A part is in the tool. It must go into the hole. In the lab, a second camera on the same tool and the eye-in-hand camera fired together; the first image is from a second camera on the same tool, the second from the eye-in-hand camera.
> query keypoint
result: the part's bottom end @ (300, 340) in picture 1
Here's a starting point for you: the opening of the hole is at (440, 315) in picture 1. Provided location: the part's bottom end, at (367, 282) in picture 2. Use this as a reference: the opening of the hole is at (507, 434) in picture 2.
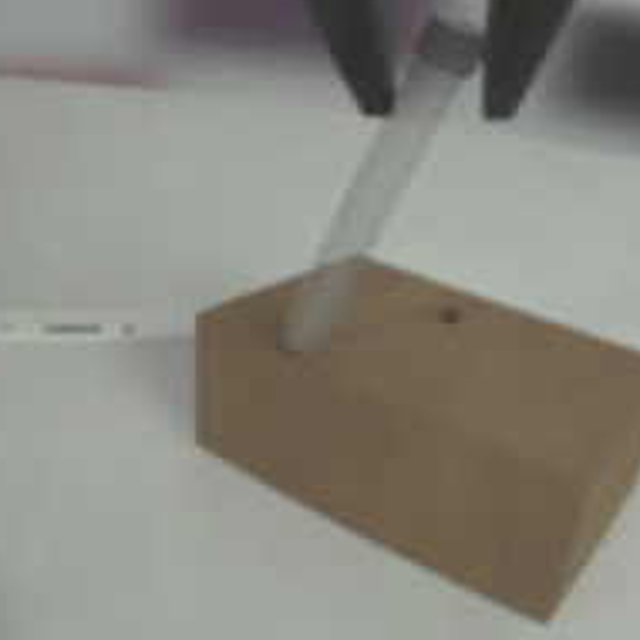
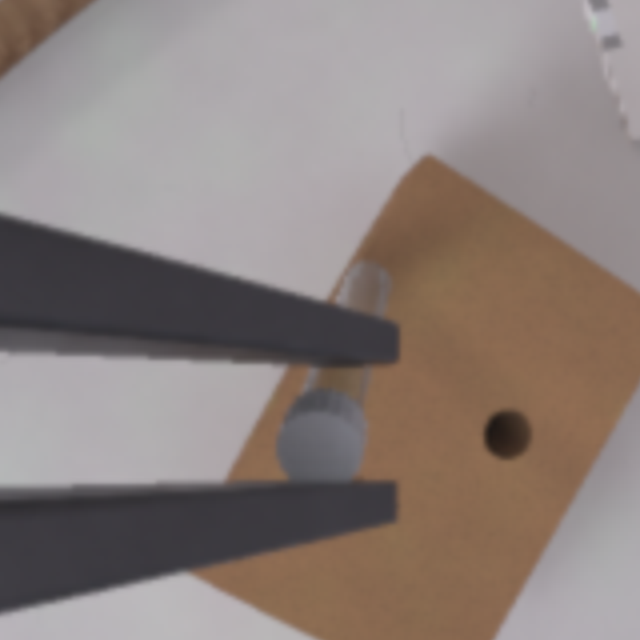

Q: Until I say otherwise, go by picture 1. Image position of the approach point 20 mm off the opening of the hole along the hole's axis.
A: (452, 240)
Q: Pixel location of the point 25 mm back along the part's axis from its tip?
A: (345, 250)
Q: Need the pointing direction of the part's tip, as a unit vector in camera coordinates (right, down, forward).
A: [-0.45, 0.76, 0.47]
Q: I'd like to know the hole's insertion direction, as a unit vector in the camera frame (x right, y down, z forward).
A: [-0.14, 0.93, 0.34]
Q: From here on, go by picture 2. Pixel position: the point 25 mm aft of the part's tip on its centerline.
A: (355, 323)
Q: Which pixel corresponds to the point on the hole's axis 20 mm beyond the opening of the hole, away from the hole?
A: (533, 446)
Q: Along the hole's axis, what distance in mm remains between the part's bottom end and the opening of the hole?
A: 3 mm
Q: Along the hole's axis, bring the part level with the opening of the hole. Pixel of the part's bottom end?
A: (366, 282)
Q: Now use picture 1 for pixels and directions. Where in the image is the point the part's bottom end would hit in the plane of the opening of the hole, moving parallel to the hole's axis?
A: (299, 351)
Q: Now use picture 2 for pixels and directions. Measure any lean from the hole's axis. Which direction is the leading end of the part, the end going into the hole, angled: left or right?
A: right
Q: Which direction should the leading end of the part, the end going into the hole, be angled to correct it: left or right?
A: left
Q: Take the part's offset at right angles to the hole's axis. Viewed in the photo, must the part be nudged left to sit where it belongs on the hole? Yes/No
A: No
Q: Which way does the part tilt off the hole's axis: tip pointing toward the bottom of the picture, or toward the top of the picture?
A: Up
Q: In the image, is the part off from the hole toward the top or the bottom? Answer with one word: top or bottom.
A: top
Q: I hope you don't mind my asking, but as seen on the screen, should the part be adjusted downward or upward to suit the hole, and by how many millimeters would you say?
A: Downward, 32 mm
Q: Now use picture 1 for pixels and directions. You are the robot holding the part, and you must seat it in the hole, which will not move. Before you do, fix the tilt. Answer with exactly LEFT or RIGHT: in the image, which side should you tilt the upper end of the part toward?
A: LEFT
